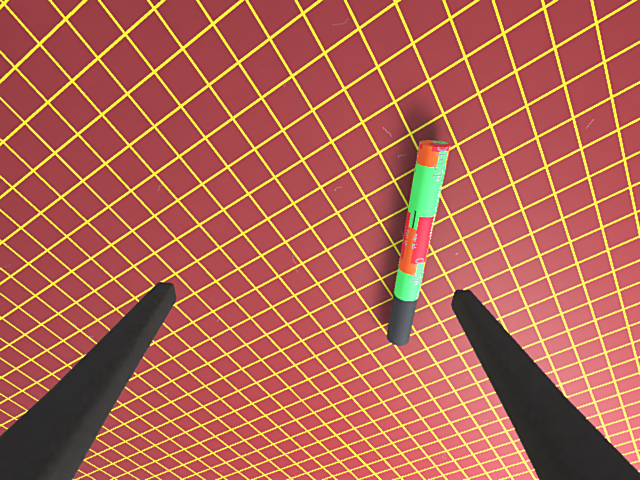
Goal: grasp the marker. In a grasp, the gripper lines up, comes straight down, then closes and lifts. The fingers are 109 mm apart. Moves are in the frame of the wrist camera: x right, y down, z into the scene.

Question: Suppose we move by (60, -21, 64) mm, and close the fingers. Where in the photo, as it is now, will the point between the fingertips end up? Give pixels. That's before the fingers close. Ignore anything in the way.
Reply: (420, 241)

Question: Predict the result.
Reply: The fingers miss it, and close on air.

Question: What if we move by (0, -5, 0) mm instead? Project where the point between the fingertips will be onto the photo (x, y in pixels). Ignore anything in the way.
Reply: (314, 281)

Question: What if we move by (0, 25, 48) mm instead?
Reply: (316, 327)

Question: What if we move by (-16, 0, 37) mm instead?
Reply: (283, 283)

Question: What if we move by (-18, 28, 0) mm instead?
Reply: (269, 364)

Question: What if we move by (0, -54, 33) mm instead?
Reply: (315, 174)

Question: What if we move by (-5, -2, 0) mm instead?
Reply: (301, 289)

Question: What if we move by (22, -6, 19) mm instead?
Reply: (363, 274)

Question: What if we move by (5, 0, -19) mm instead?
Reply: (328, 303)
